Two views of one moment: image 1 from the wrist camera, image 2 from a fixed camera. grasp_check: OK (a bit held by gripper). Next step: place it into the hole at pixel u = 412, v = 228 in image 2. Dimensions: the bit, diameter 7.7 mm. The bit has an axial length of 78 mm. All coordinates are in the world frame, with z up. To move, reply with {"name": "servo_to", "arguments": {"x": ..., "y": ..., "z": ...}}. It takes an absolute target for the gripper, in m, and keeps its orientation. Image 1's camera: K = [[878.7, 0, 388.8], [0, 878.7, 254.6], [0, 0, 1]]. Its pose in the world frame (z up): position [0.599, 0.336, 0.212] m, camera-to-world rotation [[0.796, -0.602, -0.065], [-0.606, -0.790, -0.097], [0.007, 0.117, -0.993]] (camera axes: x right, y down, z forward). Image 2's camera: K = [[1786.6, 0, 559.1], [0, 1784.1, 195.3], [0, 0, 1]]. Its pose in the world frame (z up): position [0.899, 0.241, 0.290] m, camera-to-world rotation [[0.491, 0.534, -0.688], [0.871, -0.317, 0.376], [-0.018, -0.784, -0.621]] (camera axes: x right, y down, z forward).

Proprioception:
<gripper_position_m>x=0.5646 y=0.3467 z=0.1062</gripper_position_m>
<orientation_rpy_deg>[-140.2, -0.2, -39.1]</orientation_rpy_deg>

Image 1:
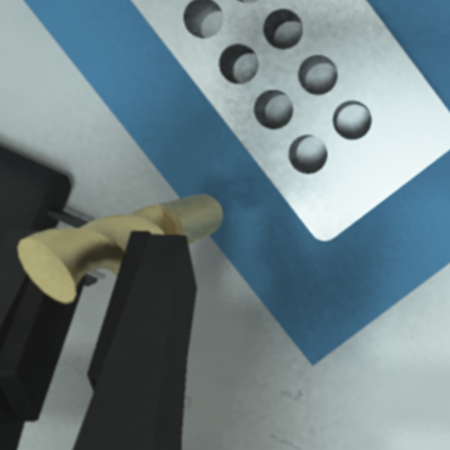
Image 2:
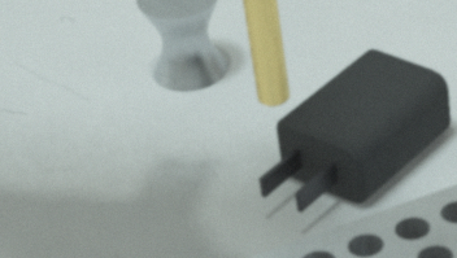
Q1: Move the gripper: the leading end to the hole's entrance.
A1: {"name": "servo_to", "arguments": {"x": 0.5846, "y": 0.3704, "z": 0.0710}}
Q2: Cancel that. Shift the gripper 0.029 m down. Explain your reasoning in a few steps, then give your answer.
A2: Now at x=0.5646 y=0.3467 z=0.1062
Move by x=0.0000 y=0.0000 z=-0.0290
x: 0.5646 + 0.0000 = 0.5646
y: 0.3467 + 0.0000 = 0.3467
z: 0.1062 - 0.0290 = 0.0772
=> {"name": "servo_to", "arguments": {"x": 0.5646, "y": 0.3467, "z": 0.0772}}
